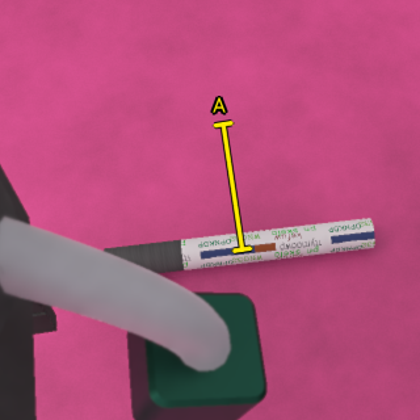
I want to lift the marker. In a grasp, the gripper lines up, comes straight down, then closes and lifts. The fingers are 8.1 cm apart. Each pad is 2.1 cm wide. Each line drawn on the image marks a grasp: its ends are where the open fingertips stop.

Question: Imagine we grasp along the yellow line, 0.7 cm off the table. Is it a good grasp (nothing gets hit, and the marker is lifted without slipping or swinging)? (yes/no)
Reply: no
